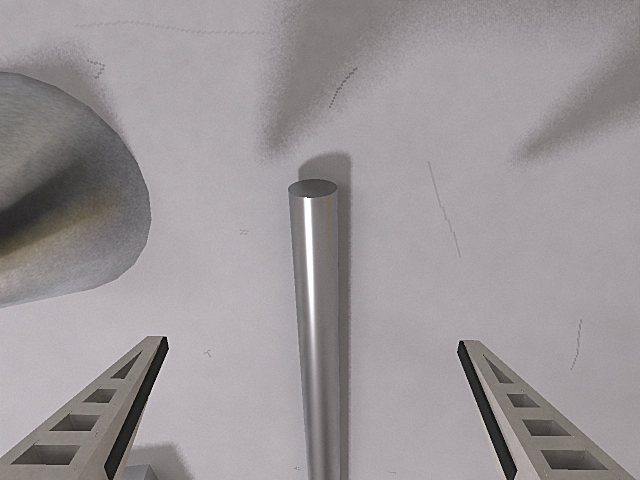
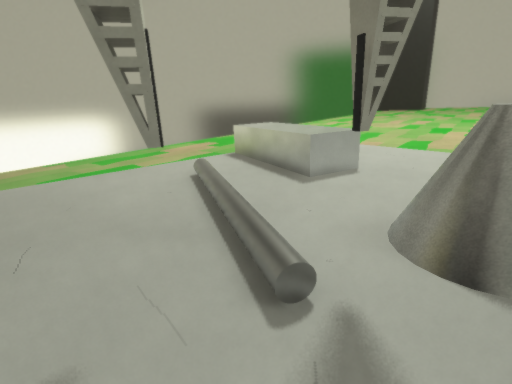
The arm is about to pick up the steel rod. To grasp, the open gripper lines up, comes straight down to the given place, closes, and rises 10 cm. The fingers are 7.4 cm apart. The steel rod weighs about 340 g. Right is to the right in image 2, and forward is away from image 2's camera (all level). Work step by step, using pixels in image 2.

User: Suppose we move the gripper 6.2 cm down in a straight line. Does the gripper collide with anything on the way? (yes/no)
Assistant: Path of the gripper's tip: [267, 138] to [272, 282]
Height above the table: 5.5 cm to -0.7 cm
After 5.6 cm, a finger hits the table at [345, 252].
Answer: yes
